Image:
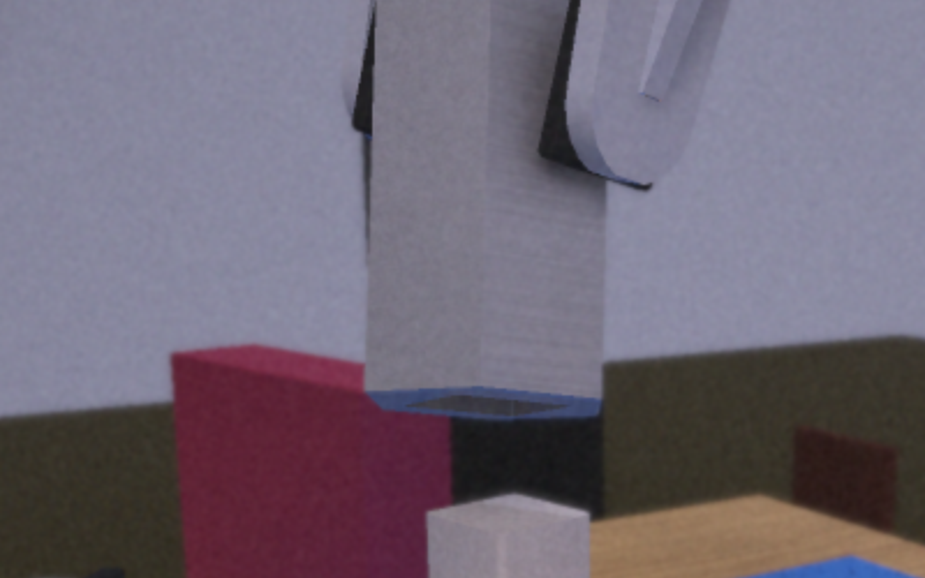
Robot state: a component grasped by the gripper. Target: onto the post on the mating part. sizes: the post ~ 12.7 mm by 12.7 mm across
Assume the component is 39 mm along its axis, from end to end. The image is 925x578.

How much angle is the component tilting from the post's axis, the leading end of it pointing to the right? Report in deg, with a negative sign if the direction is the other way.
-3
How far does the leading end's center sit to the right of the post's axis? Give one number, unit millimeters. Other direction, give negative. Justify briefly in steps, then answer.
Leading end at (487, 406), post at (508, 513)
Gap along the axis ≈ 11.8 mm
Pushed straight on, it lands at (489, 517)
Its miss has a component of 18.8 px to the left
Scale that way ≈ 9.57 px/mm
Offset = 18.8 / 9.57 = 2.0 mm
So: -2.0
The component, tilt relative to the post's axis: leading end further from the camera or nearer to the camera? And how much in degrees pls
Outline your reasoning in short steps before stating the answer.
If it were straight, the component would be seen about 80° from end-on
It's seen about 97° from end-on
Its top leans 97 - 80 = 17° further from the camera, so its leading end points nearer to the camera
So: nearer, 17 degrees
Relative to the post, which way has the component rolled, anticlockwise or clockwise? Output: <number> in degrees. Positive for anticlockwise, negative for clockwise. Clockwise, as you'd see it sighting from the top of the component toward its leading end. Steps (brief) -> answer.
Across its leading end, its midline runs from (372, 395) to (591, 416)
Matched to the post, that would run from (385, 392) to (576, 417)
So it's rolled about 12° clockwise
So: -12
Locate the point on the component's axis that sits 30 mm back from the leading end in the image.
(495, 117)
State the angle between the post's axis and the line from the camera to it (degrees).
76 degrees
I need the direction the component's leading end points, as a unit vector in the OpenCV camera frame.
[-0.02, 1.00, -0.04]
